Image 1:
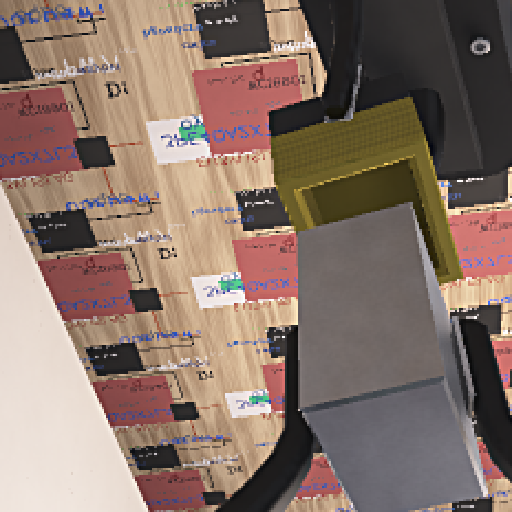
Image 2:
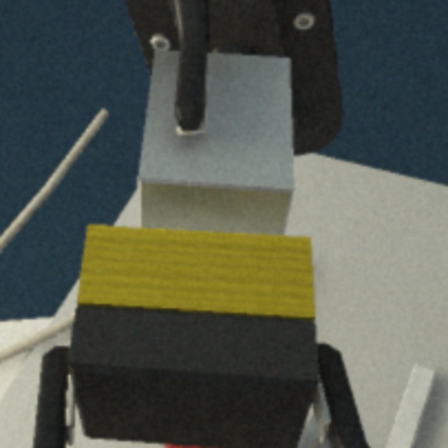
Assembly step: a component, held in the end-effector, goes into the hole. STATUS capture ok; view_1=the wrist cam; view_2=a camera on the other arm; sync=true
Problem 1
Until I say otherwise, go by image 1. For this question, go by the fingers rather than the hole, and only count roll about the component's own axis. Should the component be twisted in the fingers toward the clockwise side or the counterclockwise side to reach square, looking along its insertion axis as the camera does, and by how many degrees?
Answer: the clockwise side, 16 degrees

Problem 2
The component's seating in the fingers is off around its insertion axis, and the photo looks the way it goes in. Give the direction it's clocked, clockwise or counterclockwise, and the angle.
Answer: counterclockwise, 16°

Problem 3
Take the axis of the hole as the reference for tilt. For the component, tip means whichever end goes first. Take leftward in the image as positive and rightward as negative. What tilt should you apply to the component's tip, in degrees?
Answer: 4°

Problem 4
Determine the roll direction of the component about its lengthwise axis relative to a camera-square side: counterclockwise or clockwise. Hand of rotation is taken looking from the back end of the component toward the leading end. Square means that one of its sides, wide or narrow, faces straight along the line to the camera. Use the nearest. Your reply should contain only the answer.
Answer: Counterclockwise

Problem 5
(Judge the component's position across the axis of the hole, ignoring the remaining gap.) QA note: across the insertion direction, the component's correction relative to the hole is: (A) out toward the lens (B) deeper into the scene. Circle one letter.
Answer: B

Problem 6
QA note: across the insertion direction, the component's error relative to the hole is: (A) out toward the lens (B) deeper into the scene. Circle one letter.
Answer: A

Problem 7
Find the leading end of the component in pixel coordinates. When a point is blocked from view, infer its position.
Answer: (375, 272)

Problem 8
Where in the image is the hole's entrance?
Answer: (374, 234)

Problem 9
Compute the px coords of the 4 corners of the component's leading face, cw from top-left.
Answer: (301, 231), (407, 203), (444, 311), (347, 334)

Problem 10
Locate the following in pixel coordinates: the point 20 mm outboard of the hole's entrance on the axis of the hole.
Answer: (393, 317)

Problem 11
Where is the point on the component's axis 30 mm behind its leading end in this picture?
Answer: (395, 428)

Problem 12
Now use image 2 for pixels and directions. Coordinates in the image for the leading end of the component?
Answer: (211, 220)

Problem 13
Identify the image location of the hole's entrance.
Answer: (196, 274)

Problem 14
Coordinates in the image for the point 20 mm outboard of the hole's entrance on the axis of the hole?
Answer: (200, 178)

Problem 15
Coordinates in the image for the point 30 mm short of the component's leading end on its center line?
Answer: (217, 101)

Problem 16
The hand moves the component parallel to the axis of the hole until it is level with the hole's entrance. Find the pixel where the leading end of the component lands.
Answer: (209, 278)

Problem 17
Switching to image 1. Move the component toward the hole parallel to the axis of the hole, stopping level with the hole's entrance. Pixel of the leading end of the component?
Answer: (365, 226)
